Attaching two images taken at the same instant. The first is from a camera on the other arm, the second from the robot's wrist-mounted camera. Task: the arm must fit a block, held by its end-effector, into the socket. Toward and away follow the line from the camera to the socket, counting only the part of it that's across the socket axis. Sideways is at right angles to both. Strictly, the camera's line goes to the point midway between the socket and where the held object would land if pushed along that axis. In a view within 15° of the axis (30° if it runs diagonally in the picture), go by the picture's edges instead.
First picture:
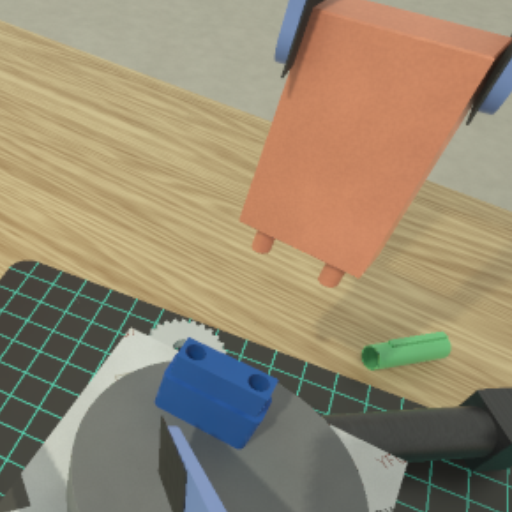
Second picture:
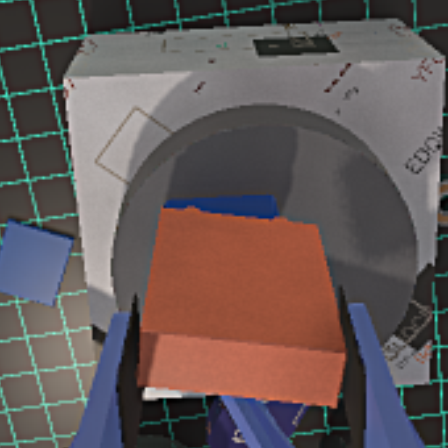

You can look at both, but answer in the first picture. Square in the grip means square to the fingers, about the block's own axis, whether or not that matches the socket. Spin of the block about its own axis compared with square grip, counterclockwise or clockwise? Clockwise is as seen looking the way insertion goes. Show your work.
Across its tip, its midline runs from [252, 244] to [336, 286]
Square in the fingers, that would run from [249, 248] to [339, 282]
So it's rolled about 9° clockwise
Answer: clockwise

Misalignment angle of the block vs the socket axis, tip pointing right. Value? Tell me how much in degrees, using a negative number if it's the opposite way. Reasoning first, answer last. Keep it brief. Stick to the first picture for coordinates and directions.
Tip at [293, 264]
50 mm back along its center line: [367, 107]
If it were straight, that would be at [375, 109]
The difference has a component of 8.0 px left
At about 4.46 px/mm, that's 8.0 / 4.46 = 1.8 mm
Its rear end leans asin(1.8 / 50) = 2° that way, so its tip points right
Answer: 2

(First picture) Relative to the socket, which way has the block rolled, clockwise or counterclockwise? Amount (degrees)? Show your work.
Across its tip, its midline runs from [252, 244] to [336, 286]
Matched to the socket, that would run from [249, 248] to [339, 282]
So it's rolled about 9° clockwise
Answer: clockwise, 9°

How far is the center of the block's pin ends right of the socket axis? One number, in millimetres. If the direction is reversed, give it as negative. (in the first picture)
3.7

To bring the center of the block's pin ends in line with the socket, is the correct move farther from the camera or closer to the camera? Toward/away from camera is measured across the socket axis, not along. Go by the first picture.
closer

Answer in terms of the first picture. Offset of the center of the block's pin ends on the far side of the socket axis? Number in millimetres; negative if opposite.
23.4
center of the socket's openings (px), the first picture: [226, 367]
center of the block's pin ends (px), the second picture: [235, 222]
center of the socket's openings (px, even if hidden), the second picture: [223, 255]
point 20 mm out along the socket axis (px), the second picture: [226, 286]
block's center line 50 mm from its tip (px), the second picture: [238, 319]
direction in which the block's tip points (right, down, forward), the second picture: [0.01, -0.38, 0.92]
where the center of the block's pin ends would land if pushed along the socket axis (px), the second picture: [230, 181]
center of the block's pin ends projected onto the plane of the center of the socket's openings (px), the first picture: [259, 327]

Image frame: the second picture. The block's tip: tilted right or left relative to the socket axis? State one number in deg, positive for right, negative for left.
2

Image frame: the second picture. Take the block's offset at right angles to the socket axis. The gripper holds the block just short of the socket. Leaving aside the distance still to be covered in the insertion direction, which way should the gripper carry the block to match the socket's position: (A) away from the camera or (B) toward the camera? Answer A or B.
A

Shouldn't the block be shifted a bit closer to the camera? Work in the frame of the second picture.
No
